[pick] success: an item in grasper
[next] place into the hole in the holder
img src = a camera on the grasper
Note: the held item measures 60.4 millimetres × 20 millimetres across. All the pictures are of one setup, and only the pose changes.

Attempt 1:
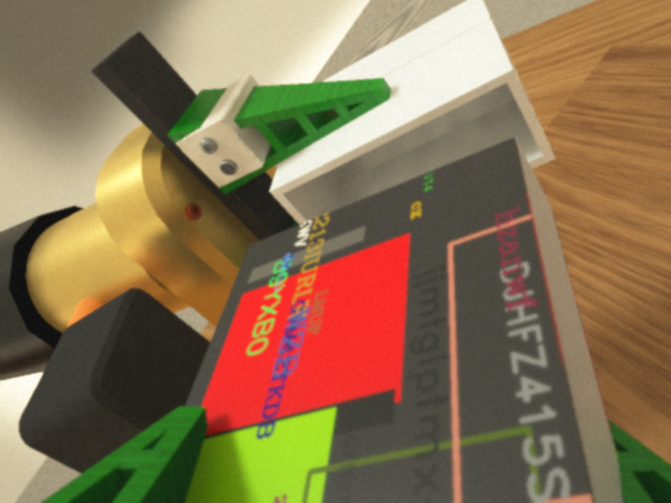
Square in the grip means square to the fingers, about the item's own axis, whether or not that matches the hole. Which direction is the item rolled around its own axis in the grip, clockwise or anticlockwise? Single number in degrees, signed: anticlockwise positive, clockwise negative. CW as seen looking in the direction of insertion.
+30
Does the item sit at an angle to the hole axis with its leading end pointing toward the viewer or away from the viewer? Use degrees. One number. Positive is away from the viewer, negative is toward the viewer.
-2
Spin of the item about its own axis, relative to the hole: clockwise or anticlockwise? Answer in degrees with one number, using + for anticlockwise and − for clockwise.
0
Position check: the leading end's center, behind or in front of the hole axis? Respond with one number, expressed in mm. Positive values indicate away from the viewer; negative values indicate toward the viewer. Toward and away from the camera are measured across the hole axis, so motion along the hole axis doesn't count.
-6.1
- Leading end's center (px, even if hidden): (393, 226)
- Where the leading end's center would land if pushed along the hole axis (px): (394, 155)
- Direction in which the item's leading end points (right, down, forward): [0.06, -0.62, 0.78]

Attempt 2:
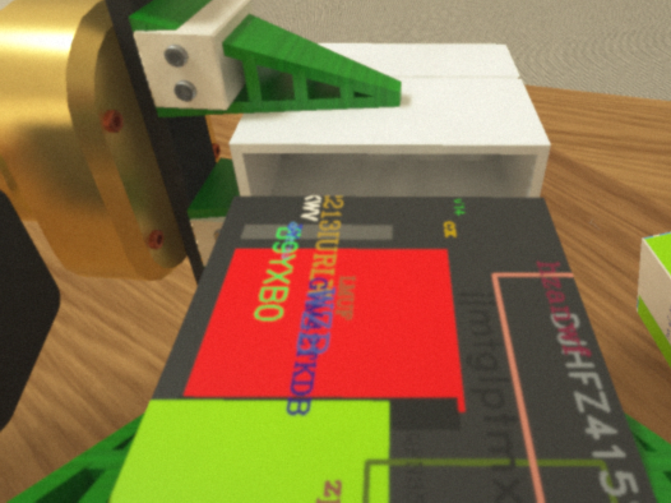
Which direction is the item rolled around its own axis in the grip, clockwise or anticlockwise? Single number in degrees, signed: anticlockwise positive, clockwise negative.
0
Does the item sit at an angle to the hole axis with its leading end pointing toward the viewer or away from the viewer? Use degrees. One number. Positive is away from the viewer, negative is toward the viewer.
0
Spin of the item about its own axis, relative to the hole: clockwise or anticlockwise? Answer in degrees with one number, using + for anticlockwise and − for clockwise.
0
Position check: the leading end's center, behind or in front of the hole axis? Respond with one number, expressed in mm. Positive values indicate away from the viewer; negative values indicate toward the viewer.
0.0
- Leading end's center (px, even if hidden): (389, 230)
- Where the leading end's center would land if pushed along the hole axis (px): (390, 195)
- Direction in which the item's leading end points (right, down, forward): [0.00, -0.59, 0.81]

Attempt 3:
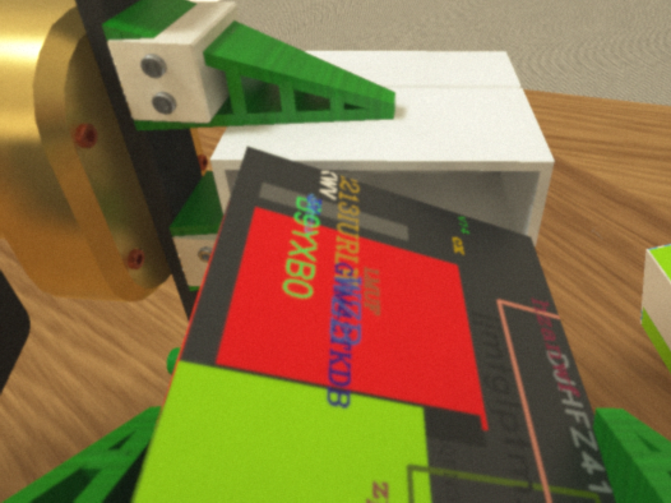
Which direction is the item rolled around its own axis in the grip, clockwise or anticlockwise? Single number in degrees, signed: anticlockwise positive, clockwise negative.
-24
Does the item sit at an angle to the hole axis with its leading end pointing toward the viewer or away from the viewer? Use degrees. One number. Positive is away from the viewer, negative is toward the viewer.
-2
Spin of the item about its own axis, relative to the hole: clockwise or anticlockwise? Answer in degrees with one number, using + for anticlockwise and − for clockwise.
-24
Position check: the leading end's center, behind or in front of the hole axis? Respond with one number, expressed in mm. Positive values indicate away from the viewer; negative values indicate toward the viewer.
-0.2
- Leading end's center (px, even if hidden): (380, 225)
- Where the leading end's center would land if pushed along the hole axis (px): (381, 213)
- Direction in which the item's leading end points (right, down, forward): [-0.04, -0.62, 0.78]
